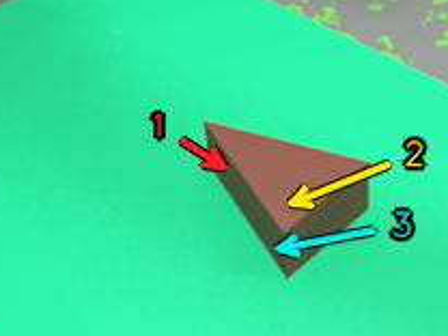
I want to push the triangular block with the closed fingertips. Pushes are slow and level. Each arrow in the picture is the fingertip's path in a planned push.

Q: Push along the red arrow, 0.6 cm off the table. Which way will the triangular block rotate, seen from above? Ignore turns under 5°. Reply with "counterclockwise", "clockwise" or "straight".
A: straight
